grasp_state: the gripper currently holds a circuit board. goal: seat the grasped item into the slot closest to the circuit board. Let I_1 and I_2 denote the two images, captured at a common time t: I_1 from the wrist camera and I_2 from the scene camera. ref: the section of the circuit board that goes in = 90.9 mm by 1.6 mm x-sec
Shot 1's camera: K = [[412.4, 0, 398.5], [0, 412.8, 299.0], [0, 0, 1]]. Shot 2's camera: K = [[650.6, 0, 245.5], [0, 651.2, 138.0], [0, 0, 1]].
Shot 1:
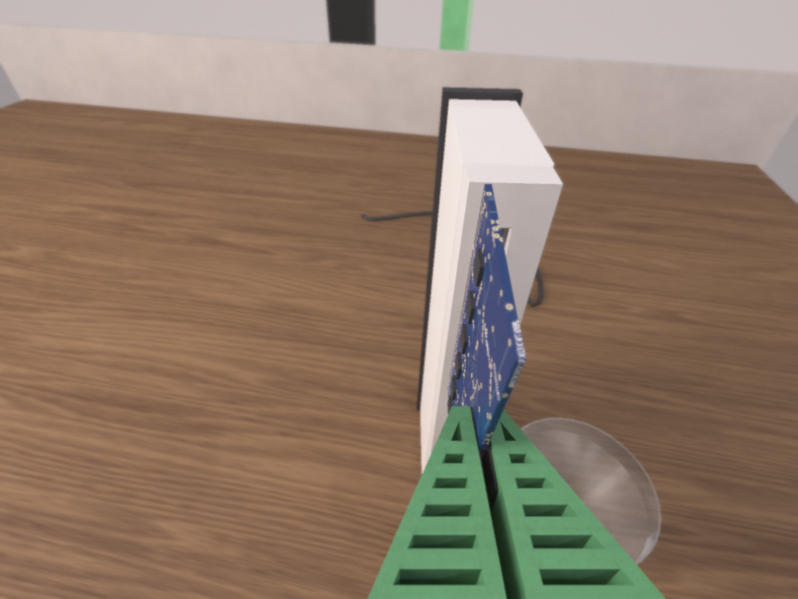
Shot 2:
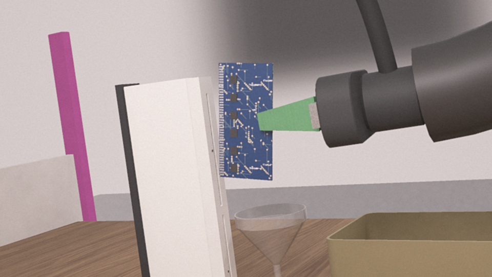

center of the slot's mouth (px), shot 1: (481, 337)
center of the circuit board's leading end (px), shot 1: (463, 312)
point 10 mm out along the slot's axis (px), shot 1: (485, 359)
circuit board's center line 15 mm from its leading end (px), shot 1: (467, 355)
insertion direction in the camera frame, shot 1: [0.02, -0.67, 0.74]
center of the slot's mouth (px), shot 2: (214, 150)
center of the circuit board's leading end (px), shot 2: (219, 120)
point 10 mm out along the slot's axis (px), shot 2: (225, 148)
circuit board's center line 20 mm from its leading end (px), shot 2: (242, 121)
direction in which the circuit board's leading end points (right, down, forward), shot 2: [-0.93, -0.05, 0.35]
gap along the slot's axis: 12.3 mm
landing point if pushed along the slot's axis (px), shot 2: (205, 122)
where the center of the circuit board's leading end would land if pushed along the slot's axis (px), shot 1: (459, 286)

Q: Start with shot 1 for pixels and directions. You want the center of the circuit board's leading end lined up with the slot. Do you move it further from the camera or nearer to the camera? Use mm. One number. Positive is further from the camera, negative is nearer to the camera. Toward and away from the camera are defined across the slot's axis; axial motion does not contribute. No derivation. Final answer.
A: 26.0

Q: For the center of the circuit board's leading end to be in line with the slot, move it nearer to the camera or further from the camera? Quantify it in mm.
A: 26.0 mm further

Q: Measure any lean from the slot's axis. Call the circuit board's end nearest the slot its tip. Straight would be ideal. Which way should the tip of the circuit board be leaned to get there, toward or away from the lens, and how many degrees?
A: Away from the lens, 8°

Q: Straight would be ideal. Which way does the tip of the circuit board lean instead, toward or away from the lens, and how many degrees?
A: Toward the lens, 8°

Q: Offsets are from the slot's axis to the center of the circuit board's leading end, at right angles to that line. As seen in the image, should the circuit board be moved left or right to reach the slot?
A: Right

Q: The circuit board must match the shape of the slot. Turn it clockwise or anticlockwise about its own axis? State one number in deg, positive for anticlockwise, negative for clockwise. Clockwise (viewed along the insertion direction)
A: -1

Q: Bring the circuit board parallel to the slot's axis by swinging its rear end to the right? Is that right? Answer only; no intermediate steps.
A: yes

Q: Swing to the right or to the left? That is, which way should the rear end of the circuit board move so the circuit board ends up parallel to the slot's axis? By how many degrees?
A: 2 deg right

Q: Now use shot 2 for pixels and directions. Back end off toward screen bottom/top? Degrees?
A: Toward screen bottom, 8°

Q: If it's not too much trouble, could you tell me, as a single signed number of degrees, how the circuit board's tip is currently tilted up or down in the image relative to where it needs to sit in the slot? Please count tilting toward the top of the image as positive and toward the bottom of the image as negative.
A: +8°
